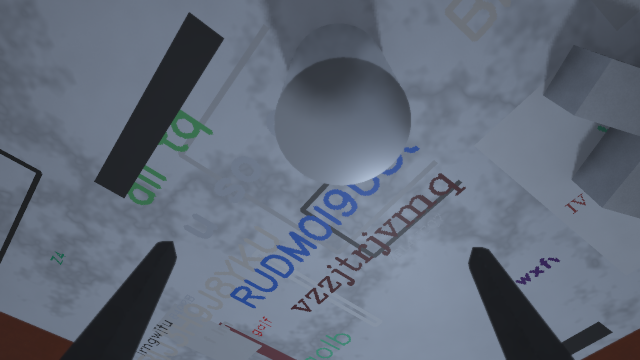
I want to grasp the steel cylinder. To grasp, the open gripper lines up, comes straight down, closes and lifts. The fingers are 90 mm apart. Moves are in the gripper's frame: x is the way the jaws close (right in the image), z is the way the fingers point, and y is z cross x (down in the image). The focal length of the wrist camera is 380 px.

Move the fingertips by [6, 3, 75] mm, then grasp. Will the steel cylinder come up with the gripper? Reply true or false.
false

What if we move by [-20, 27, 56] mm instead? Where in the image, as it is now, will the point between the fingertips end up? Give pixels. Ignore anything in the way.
[279, 214]

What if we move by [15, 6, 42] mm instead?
[361, 196]
